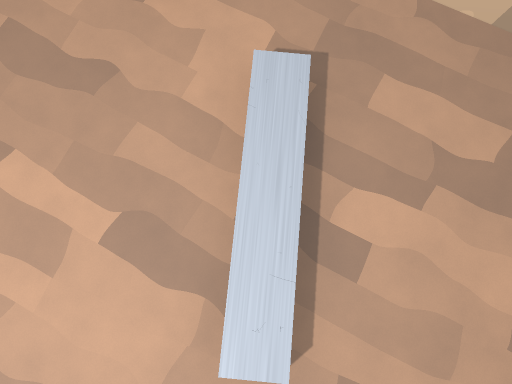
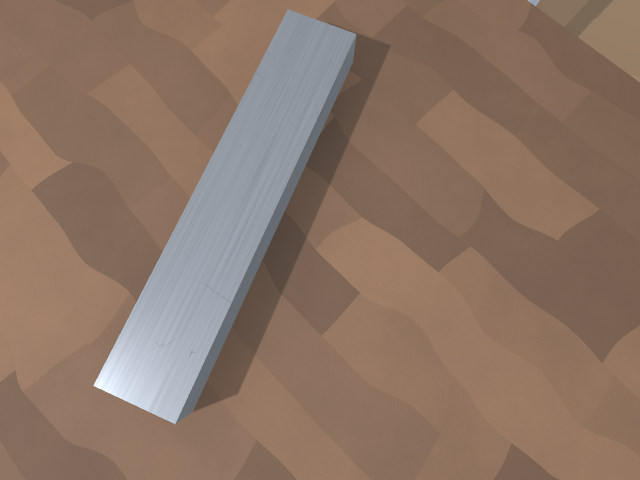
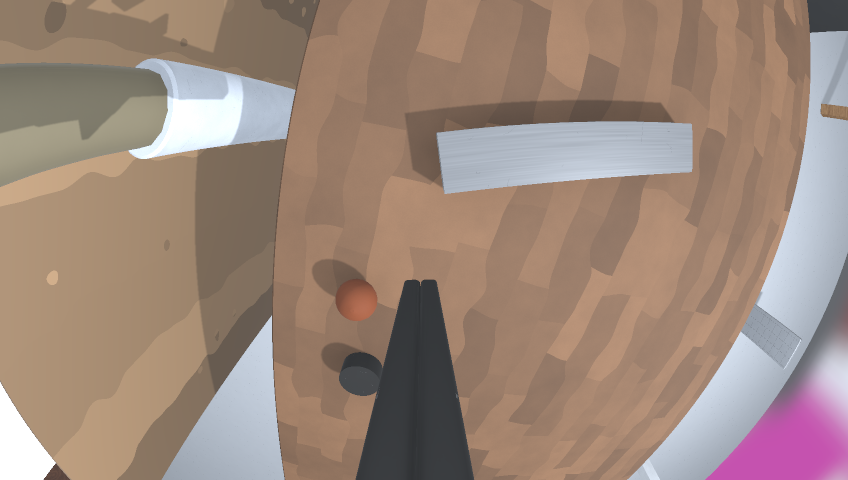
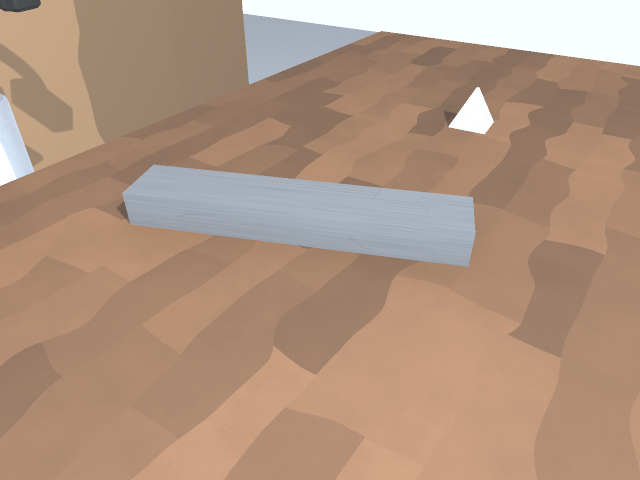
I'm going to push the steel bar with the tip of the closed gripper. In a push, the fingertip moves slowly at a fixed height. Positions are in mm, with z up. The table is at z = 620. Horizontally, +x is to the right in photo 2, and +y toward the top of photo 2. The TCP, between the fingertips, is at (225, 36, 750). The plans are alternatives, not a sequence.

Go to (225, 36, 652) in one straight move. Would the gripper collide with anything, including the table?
No.

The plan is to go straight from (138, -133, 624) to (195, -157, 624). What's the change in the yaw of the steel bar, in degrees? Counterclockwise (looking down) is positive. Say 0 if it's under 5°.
18

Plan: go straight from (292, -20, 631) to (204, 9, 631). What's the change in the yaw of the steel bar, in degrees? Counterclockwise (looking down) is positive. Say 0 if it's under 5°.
29

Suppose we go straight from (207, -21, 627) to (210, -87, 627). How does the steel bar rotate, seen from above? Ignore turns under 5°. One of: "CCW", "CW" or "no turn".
CW

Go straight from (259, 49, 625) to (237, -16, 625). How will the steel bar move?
It slides along with almost no turn.

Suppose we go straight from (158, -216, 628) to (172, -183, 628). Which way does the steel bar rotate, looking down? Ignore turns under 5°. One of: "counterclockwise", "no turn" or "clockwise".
no turn

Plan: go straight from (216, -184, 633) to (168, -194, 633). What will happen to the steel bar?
It slides, and turns clockwise by about 10° (seen from above).

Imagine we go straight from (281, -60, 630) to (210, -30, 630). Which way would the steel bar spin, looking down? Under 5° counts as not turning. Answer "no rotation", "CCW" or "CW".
CCW

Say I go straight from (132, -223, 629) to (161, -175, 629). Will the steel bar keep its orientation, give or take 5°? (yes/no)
yes
